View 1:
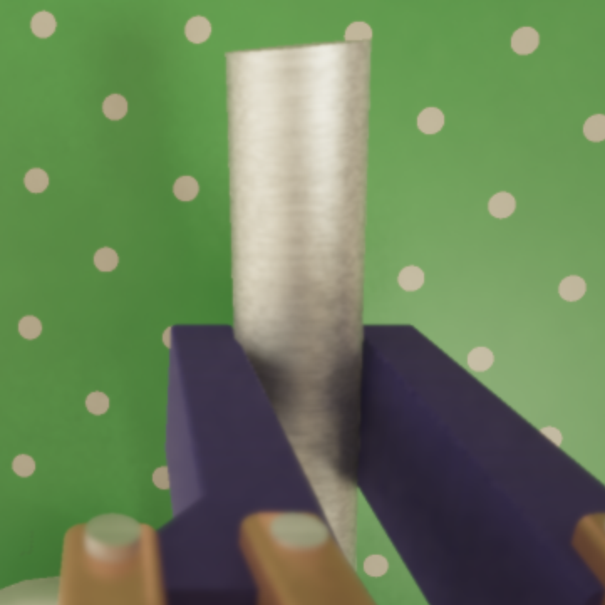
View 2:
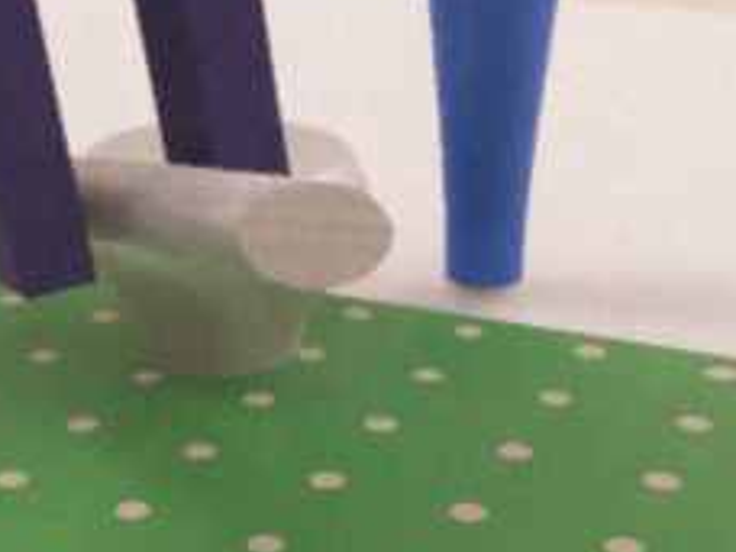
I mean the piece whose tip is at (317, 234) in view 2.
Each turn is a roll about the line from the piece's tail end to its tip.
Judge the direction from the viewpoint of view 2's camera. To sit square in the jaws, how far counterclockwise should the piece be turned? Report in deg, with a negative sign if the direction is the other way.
16

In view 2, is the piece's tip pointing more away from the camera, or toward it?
Toward

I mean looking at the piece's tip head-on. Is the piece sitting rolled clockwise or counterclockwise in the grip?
Clockwise
